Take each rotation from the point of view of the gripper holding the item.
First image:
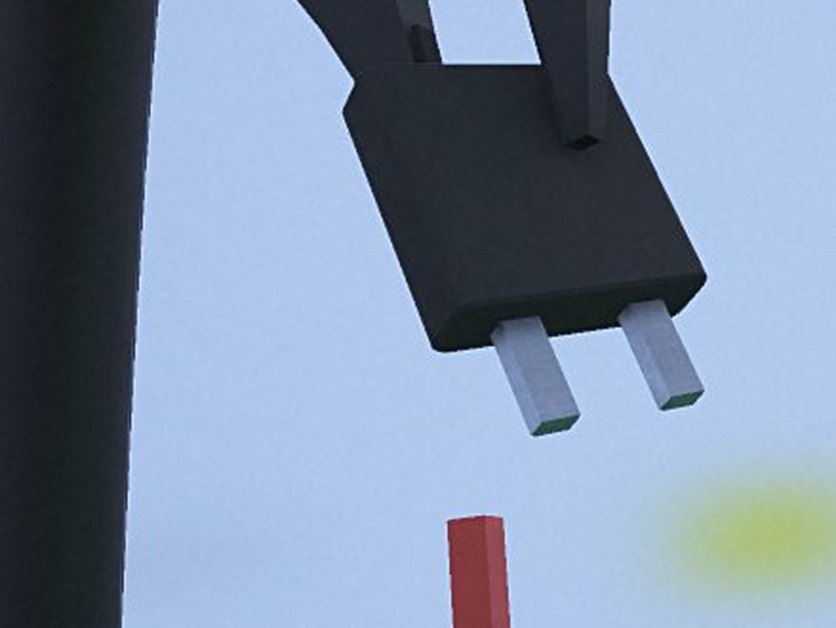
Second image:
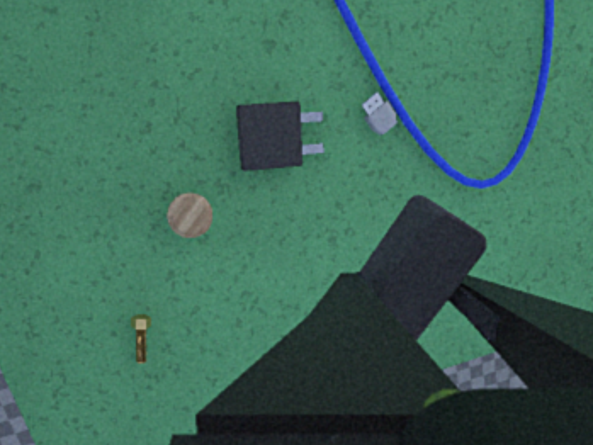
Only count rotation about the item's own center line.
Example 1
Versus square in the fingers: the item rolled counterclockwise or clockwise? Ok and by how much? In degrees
31° clockwise
